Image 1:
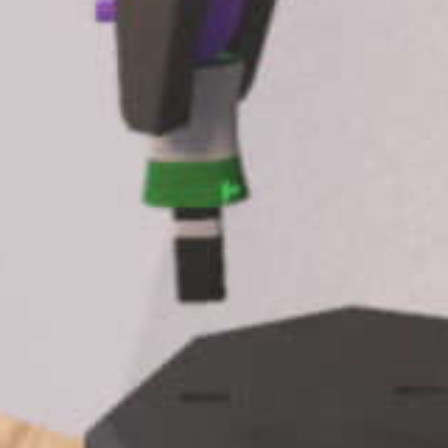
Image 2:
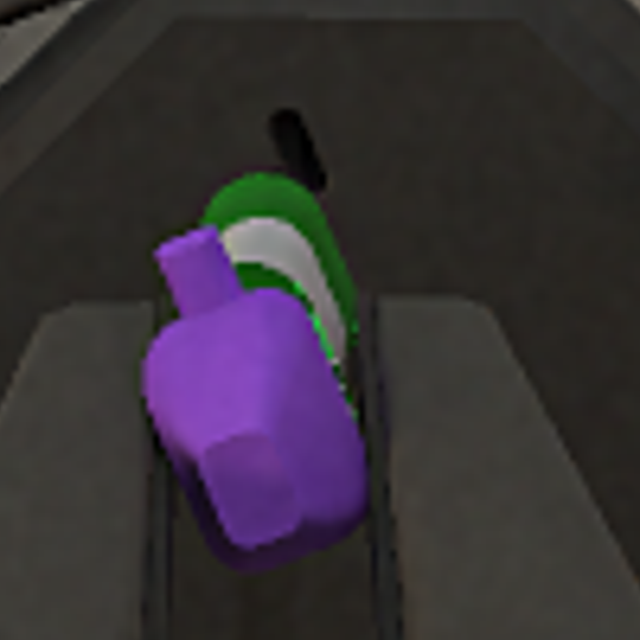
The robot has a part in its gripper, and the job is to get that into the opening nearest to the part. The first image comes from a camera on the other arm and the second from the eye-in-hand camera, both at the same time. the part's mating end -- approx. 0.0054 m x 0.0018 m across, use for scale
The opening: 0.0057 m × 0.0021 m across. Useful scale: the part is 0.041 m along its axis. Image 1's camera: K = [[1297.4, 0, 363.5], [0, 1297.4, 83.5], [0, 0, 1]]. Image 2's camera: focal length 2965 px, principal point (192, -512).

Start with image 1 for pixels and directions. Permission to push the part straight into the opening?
Yes. It's lined up and straight, so slide it straight in.
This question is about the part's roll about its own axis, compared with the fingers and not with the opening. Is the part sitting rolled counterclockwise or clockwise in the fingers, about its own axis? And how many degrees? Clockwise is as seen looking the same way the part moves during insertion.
Counterclockwise, 21.5 degrees
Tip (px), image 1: (201, 300)
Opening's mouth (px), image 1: (207, 396)
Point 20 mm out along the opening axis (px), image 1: (198, 225)
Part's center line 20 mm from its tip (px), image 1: (192, 122)
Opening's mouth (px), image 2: (298, 155)
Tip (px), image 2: (291, 209)
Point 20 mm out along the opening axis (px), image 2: (284, 258)
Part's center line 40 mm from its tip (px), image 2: (250, 481)
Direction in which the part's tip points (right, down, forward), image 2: [0.08, -0.06, 0.99]
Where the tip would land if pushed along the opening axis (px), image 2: (299, 153)
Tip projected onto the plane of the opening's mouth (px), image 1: (206, 396)
